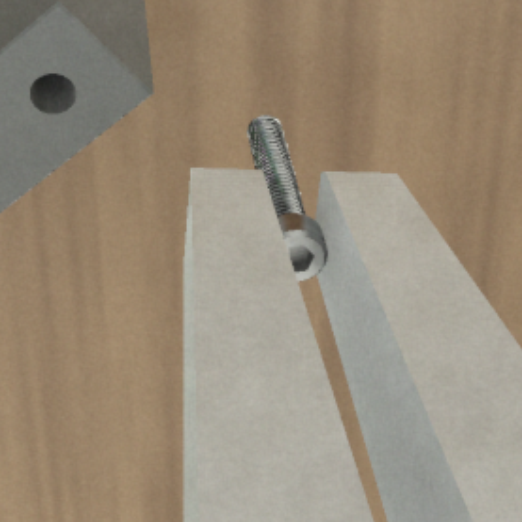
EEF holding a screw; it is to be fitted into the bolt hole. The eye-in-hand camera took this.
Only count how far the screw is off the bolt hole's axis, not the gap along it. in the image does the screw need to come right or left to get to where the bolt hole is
left
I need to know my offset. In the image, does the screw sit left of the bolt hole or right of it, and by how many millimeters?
Right of it, 23 mm
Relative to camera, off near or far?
Far
